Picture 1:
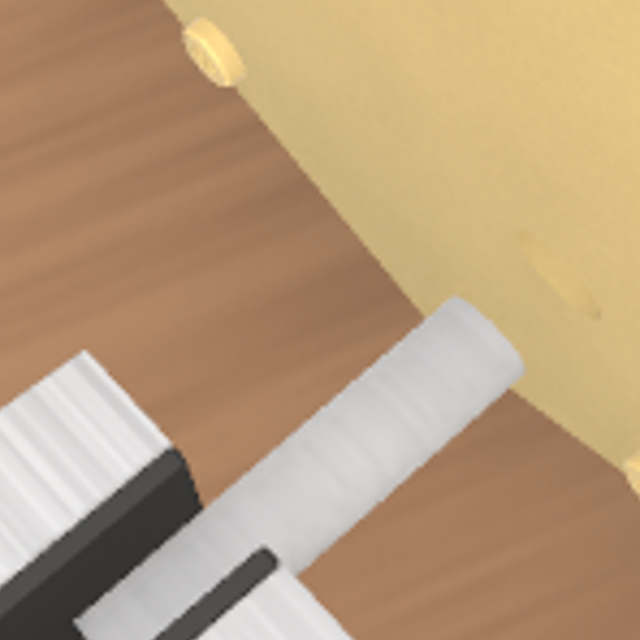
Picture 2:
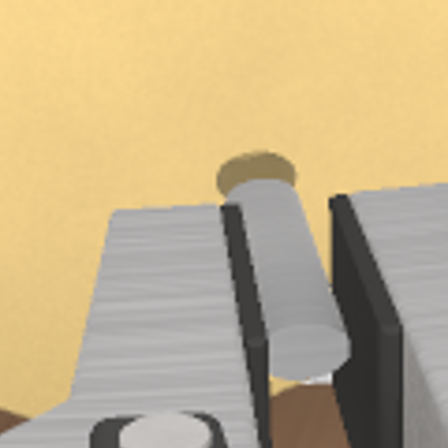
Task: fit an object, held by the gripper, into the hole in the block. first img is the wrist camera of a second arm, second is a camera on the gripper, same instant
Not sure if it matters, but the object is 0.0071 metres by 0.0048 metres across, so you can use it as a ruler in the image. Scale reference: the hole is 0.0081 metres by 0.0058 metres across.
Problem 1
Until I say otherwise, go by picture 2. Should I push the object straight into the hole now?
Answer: Yes. It's lined up and straight, so guide it straight in.
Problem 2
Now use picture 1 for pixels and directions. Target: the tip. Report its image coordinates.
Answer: (488, 334)
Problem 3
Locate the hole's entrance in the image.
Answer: (558, 274)
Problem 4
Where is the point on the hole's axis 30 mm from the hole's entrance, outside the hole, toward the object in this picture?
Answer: (205, 576)
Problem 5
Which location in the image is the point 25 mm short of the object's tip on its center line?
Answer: (192, 592)
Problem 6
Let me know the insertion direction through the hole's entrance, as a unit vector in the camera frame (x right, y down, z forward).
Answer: [0.74, -0.60, 0.32]
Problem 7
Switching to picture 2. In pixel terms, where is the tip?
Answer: (261, 201)
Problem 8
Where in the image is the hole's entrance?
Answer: (256, 178)
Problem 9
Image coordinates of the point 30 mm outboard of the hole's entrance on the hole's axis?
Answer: (288, 307)
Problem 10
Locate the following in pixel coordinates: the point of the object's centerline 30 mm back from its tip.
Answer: (300, 343)
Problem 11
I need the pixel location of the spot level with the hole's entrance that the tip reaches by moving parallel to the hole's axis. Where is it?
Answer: (256, 179)
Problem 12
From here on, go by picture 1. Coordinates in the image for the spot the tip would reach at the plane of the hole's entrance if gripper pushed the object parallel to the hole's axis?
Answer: (558, 275)
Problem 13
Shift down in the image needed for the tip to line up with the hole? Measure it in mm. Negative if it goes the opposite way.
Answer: 0.0
